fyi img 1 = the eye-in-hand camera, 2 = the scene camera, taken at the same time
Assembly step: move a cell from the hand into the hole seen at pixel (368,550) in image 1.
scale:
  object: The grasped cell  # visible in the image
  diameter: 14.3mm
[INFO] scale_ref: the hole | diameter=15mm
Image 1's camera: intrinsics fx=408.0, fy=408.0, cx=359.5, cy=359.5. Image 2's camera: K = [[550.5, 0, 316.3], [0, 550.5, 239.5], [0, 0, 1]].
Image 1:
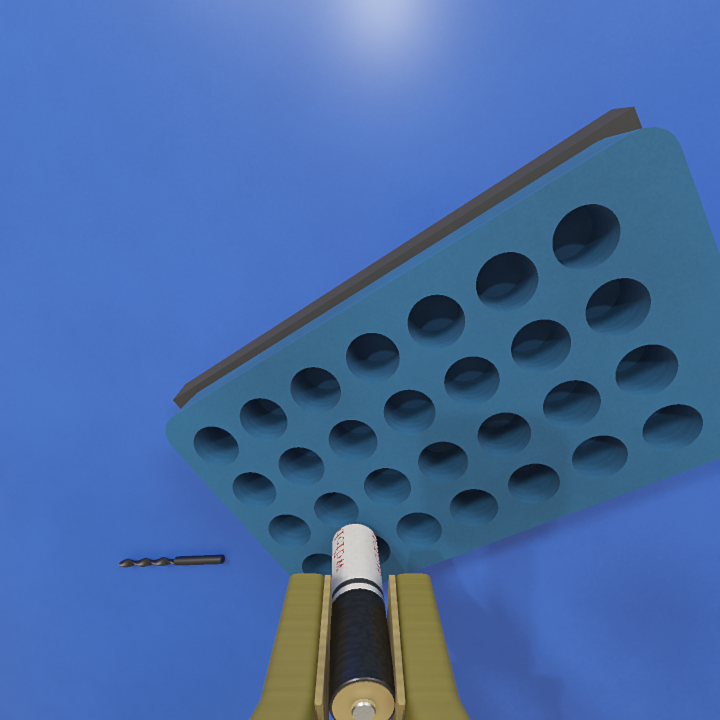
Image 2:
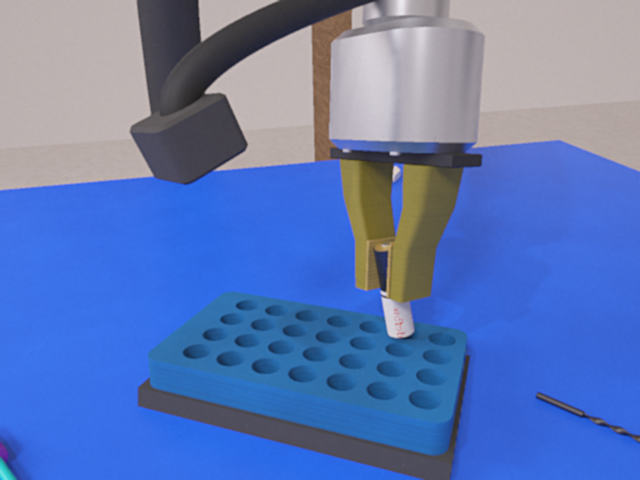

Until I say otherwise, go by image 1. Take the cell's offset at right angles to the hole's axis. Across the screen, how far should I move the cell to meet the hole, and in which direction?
5.0 mm to the right
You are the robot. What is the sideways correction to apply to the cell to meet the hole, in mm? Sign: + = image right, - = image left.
+5.0 mm
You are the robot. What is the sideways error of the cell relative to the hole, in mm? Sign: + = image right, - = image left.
-5.0 mm
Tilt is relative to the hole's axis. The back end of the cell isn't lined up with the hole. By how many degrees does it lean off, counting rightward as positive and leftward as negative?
+7.9°
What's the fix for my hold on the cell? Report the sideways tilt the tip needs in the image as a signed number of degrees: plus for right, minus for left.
7.9°
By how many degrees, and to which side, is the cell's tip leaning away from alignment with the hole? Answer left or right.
7.9 degrees, left
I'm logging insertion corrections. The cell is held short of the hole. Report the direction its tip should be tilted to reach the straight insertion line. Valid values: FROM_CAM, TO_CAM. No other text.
TO_CAM
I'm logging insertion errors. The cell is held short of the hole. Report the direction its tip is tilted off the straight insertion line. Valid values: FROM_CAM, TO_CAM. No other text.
FROM_CAM
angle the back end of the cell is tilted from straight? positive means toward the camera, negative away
+9.4°
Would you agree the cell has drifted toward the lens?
Yes
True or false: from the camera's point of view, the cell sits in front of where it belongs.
True
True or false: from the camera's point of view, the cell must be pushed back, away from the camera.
True
